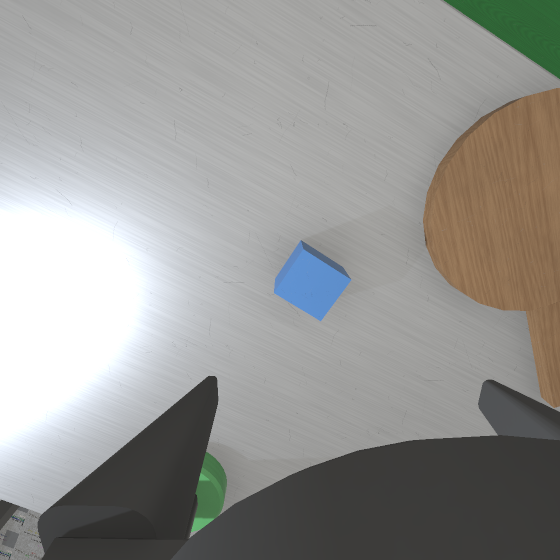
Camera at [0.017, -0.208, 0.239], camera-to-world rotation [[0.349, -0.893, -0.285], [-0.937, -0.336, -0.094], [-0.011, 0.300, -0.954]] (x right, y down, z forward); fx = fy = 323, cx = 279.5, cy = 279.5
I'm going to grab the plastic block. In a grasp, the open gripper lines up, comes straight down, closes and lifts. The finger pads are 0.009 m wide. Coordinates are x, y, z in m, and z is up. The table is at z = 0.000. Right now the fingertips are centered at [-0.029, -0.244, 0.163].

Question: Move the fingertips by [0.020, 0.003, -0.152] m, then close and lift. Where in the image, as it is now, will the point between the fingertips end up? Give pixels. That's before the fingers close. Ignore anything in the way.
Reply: [315, 231]

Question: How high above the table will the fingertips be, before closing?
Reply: 0.011 m

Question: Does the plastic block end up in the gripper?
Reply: No

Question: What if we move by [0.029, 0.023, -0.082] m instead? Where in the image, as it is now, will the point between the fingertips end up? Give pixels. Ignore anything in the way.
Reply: [297, 223]

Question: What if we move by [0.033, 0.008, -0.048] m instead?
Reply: [341, 238]

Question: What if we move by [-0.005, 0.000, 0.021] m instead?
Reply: [357, 469]

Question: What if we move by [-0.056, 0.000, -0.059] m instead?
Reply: [279, 406]
